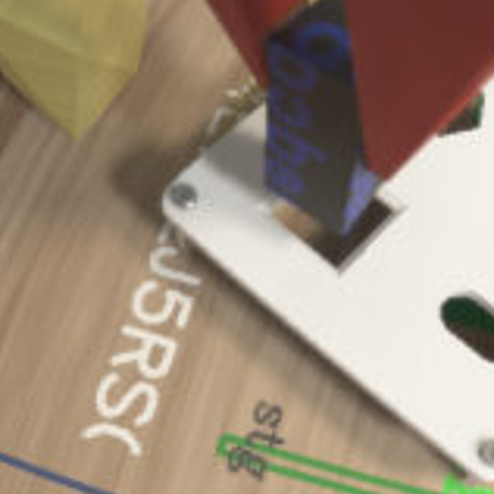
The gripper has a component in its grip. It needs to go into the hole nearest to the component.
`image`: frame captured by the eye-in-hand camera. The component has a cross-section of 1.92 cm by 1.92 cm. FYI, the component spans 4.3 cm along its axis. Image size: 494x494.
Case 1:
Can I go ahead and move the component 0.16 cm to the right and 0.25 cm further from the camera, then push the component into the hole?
No. Tilt the component's rear end 2 degrees nearer to the camera, pivoting on its tip. Twist it 7 degrees clockwise, as seen from its rear end. Then make that move, and slide it straight in.
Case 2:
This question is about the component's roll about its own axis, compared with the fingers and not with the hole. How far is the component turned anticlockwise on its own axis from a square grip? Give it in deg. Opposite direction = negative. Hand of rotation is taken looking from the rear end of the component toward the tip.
7
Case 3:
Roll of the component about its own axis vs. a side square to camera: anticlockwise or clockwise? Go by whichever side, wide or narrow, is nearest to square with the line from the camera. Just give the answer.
Clockwise
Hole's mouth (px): (332, 207)
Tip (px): (329, 180)
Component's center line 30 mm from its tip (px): (344, 85)
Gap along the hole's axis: 1.52 cm
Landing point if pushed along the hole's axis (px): (323, 215)
